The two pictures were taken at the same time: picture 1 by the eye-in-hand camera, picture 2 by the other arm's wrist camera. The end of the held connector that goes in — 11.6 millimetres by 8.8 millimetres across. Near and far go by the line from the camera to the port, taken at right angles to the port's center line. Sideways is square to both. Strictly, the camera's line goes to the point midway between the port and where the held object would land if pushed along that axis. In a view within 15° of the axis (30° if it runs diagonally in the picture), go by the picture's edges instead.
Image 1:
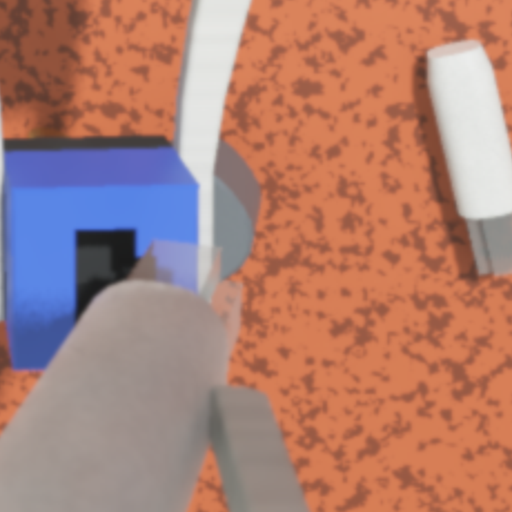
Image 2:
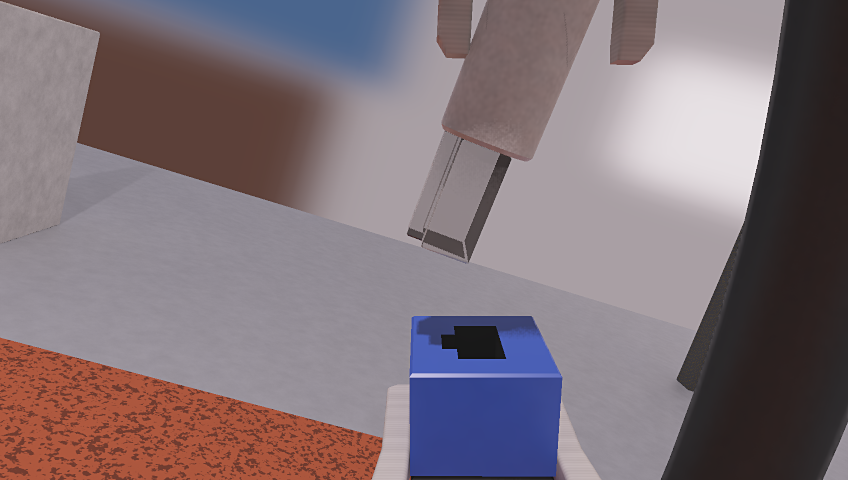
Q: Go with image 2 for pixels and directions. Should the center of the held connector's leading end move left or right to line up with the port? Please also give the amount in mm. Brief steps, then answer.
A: Leading end at (443, 244), port at (478, 341)
Gap along the axis ≈ 16.6 mm
Pushed straight in, it lands at (442, 353)
Its miss has a component of 35.3 px left
Scale that way ≈ 6.66 px/mm
Offset = 35.3 / 6.66 = 5.3 mm
So: right, 5.3 mm
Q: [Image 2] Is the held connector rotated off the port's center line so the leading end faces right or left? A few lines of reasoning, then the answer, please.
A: Leading end at (443, 244)
30 mm back along its center line: (528, 32)
If it were straight, that would be at (445, 17)
The difference has a component of 83.5 px right
At about 7.91 px/mm, that's 83.5 / 7.91 = 10.6 mm
Its tail end leans asin(10.6 / 30) = 21° that way, so its leading end points left
So: left
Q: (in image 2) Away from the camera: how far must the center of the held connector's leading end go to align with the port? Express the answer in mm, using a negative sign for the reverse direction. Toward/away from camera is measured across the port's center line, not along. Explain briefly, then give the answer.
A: Image 2: leading end at (443, 244), port at (478, 341)
Image 1: leading end at (184, 298), port at (105, 280)
Let g be the gap along the axis, d the offset away from image 2's camera, and s the offset to the right in image 2
s ≈ -5.3 mm
In image 2 it looks 13.2 mm out along the axis: 0.91 g + 0.41 d + 0.01 s = 13.2
In image 1 it looks 4.3 mm out along the axis: 0.37 g + 0.85 d - 0.37 s = 4.3
Solving: g = 16.6 mm, d = -4.5 mm
So: 4.5
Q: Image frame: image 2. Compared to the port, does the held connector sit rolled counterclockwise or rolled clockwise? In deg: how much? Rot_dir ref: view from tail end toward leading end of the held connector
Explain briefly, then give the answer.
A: Across its leading end, its midline runs from (414, 233) to (472, 255)
Matched to the port, that would run from (414, 234) to (472, 255)
So it's rolled about 2° clockwise
So: clockwise, 2°
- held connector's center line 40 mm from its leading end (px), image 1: (86, 494)
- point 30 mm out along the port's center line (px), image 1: (149, 399)
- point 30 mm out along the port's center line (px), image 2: (483, 145)
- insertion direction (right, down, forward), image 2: [0.00, 0.97, 0.25]
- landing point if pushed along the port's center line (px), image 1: (156, 243)
